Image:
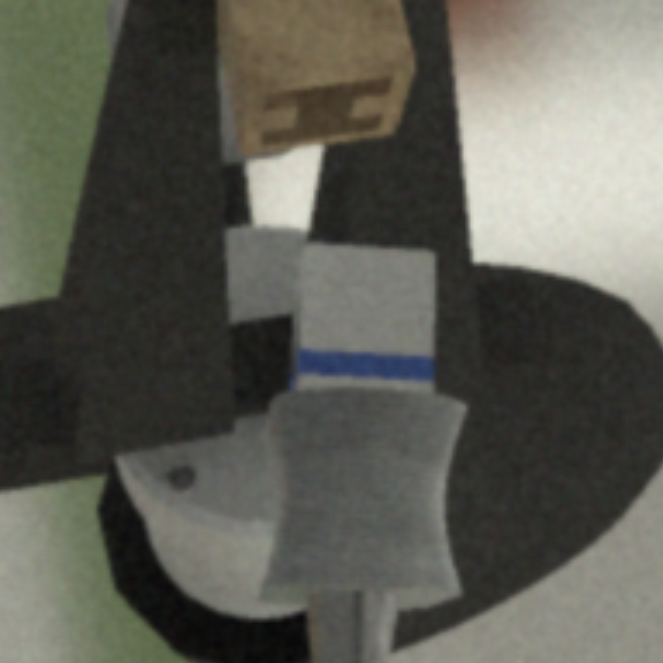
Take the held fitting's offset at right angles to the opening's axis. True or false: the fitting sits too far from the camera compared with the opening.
False

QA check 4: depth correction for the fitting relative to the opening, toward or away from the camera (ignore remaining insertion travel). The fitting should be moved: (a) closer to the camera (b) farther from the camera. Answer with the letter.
b

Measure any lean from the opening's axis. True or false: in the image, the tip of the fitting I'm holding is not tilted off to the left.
True

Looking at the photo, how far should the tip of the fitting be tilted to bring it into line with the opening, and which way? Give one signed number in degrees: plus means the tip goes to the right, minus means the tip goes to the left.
-13°
